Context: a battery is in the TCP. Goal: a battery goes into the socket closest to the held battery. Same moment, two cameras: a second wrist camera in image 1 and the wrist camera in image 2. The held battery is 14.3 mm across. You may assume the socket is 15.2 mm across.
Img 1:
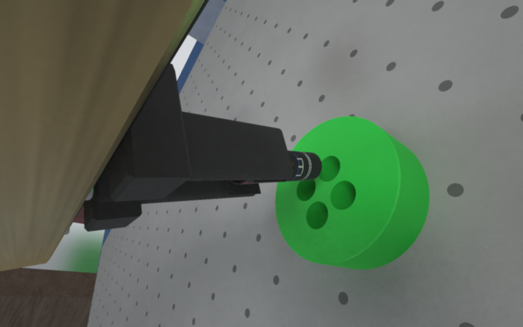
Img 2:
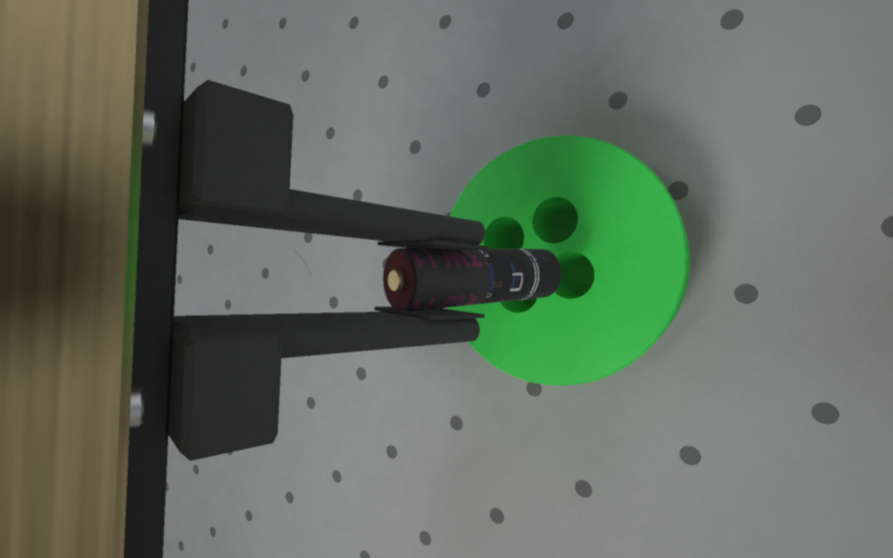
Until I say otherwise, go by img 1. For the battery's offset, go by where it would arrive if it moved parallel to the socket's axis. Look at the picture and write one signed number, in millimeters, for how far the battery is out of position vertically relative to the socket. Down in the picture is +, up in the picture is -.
+3 mm
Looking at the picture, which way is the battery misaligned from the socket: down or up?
Down
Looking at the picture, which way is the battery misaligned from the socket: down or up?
Down
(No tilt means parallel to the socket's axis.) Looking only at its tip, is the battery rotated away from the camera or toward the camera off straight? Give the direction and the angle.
Away from the camera, 17.1°
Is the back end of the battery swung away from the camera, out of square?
No
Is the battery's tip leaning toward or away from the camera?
It's leaning away from the camera.
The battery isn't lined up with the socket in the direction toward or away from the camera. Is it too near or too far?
Too near
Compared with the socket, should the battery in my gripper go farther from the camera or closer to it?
It should go farther from the camera.
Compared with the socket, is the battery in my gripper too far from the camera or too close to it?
It's too close to the camera.
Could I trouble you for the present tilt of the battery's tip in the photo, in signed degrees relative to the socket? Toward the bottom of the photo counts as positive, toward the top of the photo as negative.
-12.4°
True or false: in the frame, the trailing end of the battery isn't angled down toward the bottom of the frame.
False
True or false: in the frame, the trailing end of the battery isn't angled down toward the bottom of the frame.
False
